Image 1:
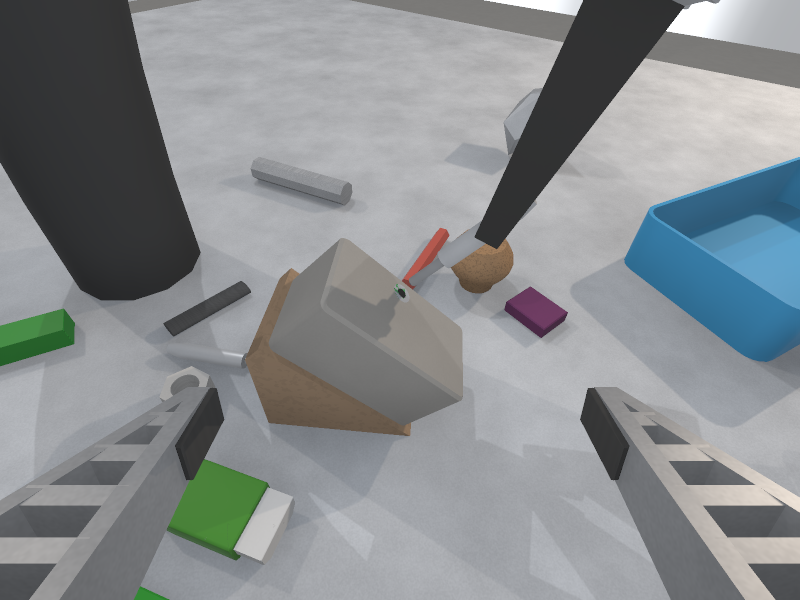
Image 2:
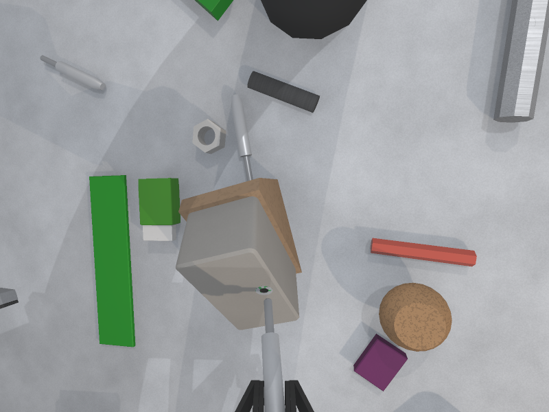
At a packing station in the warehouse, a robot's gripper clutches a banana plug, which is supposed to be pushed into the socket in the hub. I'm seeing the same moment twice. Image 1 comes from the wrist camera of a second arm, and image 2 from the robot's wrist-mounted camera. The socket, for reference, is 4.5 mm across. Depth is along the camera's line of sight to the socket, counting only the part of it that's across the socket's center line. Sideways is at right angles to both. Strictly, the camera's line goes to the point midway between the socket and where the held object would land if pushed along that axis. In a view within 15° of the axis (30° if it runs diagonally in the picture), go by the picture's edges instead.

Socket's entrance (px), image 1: (401, 293)
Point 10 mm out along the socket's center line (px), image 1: (419, 281)
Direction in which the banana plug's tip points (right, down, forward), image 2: [-0.07, -0.71, 0.70]
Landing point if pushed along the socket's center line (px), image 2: (267, 289)
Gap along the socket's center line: 5.6 mm
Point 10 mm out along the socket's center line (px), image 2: (263, 309)
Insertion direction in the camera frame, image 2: [-0.02, -0.71, 0.71]
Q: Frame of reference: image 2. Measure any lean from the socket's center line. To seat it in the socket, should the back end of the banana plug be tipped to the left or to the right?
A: left
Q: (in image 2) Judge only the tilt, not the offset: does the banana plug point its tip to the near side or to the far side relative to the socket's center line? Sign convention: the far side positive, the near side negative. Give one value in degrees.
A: 0
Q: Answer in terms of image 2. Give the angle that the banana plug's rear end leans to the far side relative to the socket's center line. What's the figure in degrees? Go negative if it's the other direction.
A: 0
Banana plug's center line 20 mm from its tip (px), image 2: (270, 340)
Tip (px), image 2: (267, 299)
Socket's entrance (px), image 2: (264, 290)
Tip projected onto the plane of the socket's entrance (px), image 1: (401, 289)
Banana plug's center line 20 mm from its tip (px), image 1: (448, 256)
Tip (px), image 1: (411, 282)
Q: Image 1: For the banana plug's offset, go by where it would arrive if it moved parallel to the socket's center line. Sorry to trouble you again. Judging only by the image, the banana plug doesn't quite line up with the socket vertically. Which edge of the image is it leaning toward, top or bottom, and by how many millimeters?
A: Top, 1.4 mm
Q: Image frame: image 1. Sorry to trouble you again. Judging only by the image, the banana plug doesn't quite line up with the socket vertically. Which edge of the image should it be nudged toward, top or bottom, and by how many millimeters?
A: Bottom, 1.4 mm
